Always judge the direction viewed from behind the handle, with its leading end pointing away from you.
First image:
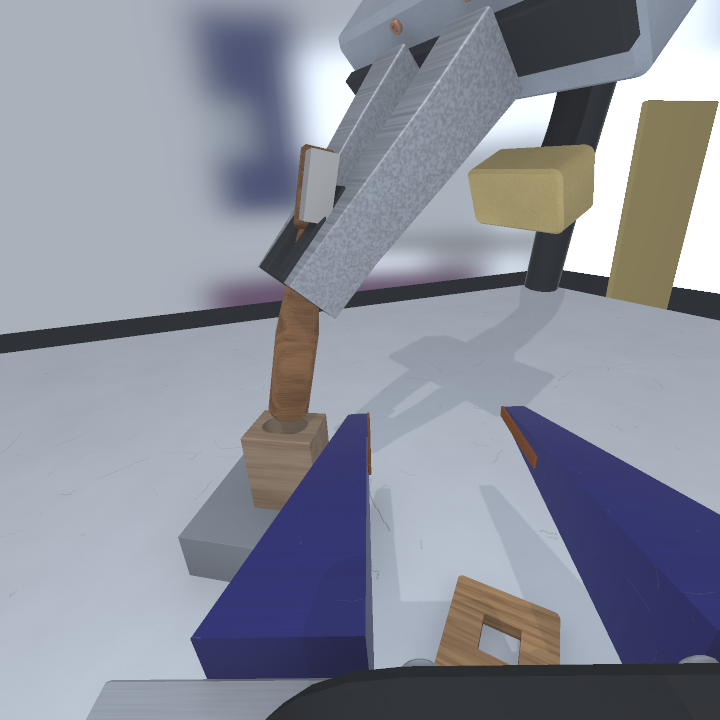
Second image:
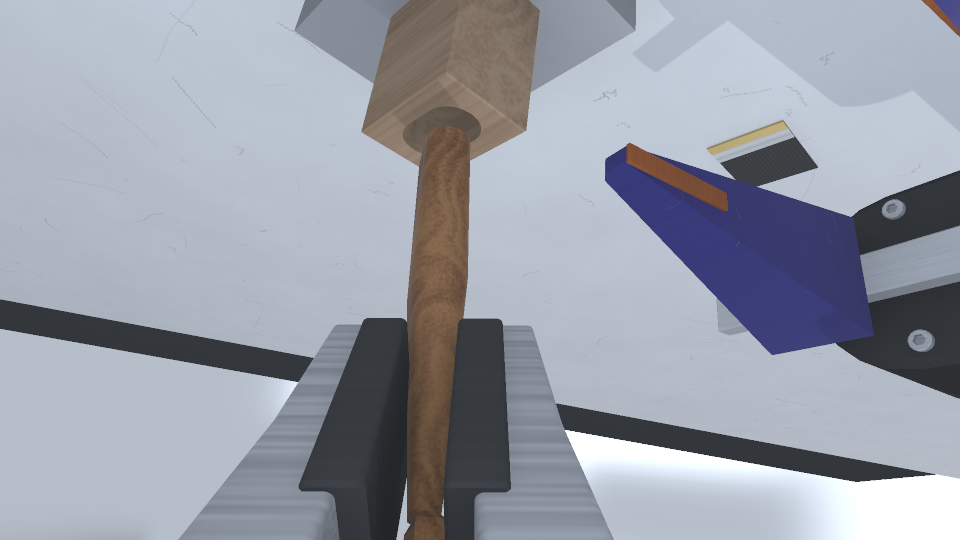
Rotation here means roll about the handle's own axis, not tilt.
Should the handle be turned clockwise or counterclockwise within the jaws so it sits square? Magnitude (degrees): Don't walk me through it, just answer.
14° counterclockwise
